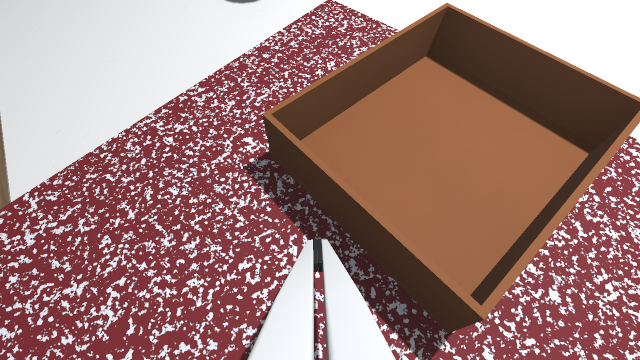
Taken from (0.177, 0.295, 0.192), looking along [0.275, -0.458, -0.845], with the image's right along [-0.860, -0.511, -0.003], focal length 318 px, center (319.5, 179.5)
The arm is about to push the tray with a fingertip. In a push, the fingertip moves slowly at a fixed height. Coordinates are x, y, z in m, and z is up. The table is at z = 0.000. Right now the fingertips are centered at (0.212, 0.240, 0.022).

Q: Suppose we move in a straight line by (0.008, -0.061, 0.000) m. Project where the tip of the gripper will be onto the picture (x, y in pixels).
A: (354, 161)

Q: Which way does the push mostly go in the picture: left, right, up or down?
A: up

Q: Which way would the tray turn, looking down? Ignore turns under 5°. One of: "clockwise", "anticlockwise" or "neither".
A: clockwise
